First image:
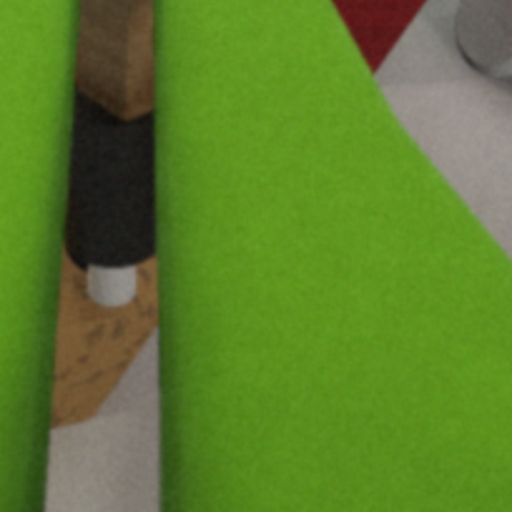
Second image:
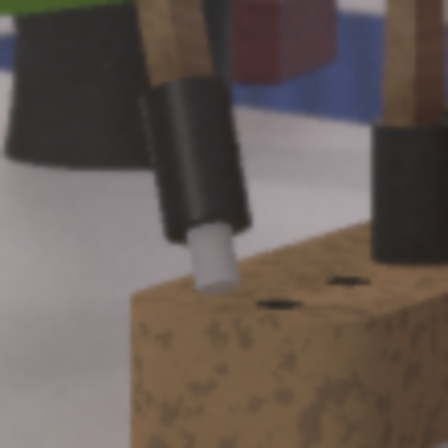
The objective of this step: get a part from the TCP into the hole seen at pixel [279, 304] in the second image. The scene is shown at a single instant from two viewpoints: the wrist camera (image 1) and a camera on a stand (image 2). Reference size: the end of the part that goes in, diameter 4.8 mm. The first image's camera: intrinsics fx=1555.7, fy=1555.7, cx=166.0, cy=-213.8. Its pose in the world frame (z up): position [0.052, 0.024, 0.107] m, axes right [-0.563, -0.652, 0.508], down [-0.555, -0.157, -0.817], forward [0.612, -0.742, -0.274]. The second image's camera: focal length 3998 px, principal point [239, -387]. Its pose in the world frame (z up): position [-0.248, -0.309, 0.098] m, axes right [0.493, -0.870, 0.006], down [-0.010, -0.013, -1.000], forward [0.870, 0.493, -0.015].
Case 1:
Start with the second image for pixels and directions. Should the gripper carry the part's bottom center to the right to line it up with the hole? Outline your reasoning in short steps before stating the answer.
Bottom at [218, 287], hole at [279, 304]
Gap along the axis ≈ 2.5 mm
Pushed straight in, it lands at [218, 311]
Its miss has a component of 60.8 px to the left
Scale that way ≈ 9.28 px/mm
Offset = 60.8 / 9.28 = 6.6 mm
Answer: Yes
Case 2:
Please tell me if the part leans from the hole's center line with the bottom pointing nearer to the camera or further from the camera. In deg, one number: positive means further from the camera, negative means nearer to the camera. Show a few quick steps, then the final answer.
If it were straight, the part would be seen about 80° from end-on
It's seen about 106° from end-on
Its back end leans 106 - 80 = 26° further from the camera, so its bottom points nearer to the camera
Answer: -26
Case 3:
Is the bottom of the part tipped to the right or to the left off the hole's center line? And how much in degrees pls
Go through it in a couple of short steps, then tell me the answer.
Bottom at [218, 287]
30 mm back along its center line: [173, 27]
If it were straight, that would be at [220, 8]
The difference has a component of 48.8 px to the left
At about 9.19 px/mm, that's 48.8 / 9.19 = 5.3 mm
Its back end leans asin(5.3 / 30) = 10° that way, so its bottom points to the right
Answer: 10° right
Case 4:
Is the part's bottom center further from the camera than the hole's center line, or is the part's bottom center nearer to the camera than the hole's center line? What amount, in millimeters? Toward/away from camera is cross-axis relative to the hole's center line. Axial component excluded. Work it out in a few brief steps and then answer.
The second image: bottom at [218, 287], hole at [279, 304]
The first image: bottom at [111, 291], hole at [87, 257]
Let g be the gap along the axis, d the offset away from the second image's camera, and s the offset to the right in the second image
s ≈ -6.6 mm
In the second image it looks 1.7 mm out along the axis: 0.98 g + 0.19 d = 1.7
In the first image it looks 3.9 mm across the axis (right is positive): -1.0 d + 0.05 s = 3.9
Solving: g = 2.6 mm, d = -4.2 mm
Answer: 4.2 mm nearer
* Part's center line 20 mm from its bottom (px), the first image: [116, 119]
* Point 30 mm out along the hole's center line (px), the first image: [234, 39]
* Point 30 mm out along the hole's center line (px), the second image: [281, 27]
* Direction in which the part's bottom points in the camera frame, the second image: [0.17, 0.89, -0.43]
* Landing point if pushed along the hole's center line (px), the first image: [99, 310]
